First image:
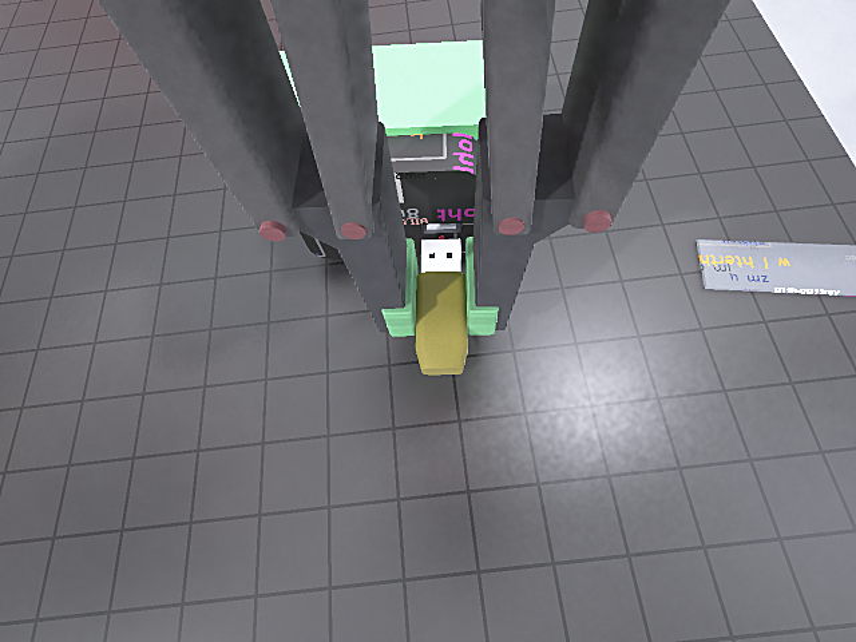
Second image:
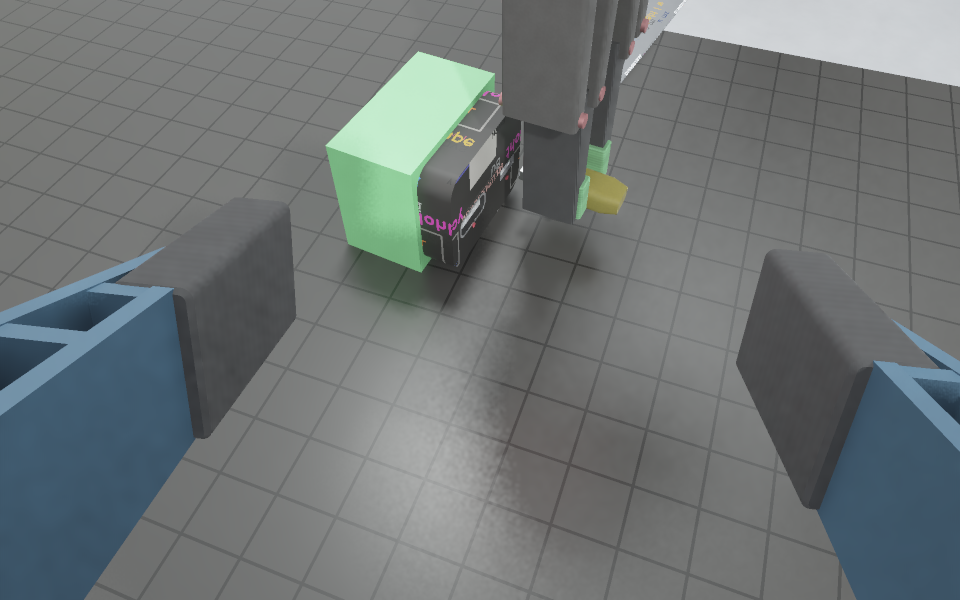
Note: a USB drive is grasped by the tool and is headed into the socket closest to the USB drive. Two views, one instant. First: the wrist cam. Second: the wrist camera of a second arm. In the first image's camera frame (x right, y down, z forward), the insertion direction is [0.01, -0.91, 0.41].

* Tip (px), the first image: (440, 242)
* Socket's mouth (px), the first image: (441, 228)
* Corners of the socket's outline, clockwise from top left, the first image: (421, 224), (461, 223), (461, 232), (422, 233)
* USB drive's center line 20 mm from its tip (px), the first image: (441, 302)
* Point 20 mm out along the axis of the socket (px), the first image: (441, 283)
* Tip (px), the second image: (525, 165)
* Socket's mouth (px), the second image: (506, 167)
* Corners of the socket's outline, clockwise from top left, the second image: (513, 152), (513, 162), (500, 181), (500, 171)
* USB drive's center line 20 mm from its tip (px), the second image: (572, 182)
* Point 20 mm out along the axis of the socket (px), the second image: (553, 182)
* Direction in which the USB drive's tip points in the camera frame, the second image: [-0.89, -0.38, 0.24]
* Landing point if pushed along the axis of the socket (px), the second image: (507, 159)
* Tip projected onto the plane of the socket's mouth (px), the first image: (440, 221)
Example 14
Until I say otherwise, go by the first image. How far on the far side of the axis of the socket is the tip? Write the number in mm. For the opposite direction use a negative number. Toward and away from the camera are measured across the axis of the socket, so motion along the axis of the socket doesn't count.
-3.8
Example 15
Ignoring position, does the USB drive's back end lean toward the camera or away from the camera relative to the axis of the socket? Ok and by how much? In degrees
Away, 3°
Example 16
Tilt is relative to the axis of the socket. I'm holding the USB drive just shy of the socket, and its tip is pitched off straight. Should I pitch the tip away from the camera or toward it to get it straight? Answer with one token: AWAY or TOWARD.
AWAY
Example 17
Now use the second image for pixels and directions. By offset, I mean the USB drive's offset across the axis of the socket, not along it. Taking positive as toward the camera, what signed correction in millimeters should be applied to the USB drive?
-2.7 mm
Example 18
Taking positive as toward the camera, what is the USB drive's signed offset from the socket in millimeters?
+2.7 mm
